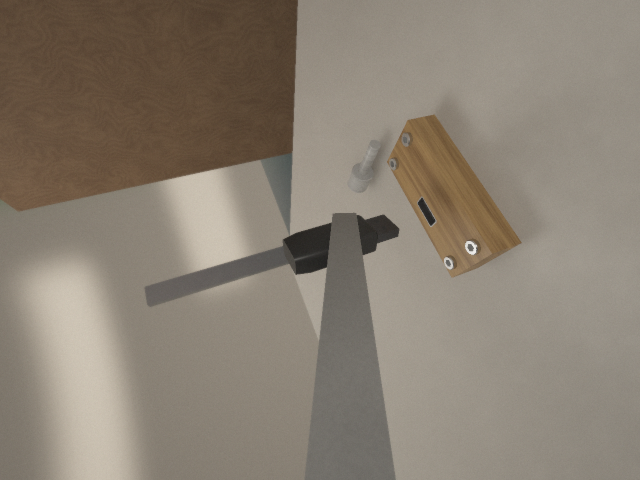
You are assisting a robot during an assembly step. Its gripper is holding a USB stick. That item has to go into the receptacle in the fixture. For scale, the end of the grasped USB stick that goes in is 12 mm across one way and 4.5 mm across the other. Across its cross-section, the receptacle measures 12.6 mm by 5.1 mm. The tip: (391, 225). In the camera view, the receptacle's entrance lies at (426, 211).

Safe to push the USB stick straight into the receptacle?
Not yet. Swing the USB stick's back end 3° away from the camera, pivoting on its tip. Turn it 27° clockwise, as seen from its back end. Shift the USB stick 1.1 mm up in the image and 3.2 mm towards the camera. Then slide it straight in.
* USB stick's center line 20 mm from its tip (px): (350, 237)
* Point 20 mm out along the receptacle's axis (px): (386, 223)
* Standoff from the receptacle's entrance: 16.6 mm
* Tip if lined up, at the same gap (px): (393, 221)
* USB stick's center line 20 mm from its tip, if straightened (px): (349, 237)
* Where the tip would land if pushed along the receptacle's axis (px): (423, 215)
